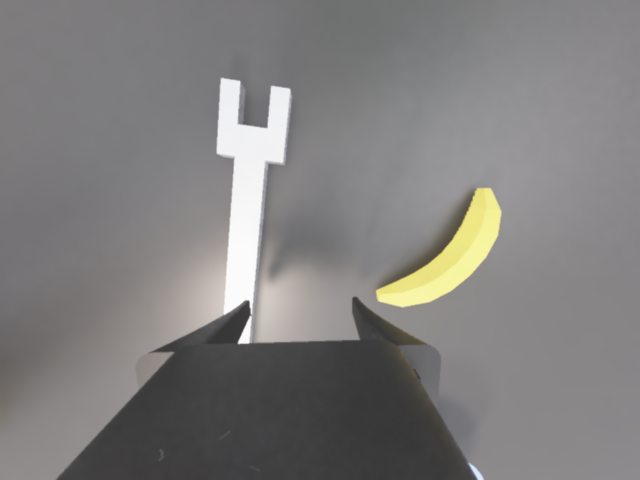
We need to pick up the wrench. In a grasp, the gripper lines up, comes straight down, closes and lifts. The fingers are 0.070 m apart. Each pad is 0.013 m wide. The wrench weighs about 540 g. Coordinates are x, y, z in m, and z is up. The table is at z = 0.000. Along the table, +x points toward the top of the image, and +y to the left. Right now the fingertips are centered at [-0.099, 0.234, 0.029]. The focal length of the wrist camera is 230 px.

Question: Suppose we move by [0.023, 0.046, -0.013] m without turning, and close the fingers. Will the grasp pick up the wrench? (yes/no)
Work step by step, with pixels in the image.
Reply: Open fingertips: [189, 270] and [287, 268]
Their height above the table: 0.016 m
Way in: clear.
Between the pads: nothing. They close 0.004 m short of it.
Answer: no

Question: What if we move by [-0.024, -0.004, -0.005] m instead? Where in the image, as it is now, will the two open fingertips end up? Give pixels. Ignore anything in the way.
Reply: [260, 335] and [356, 332]

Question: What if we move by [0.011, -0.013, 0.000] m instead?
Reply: [269, 291] and [371, 289]
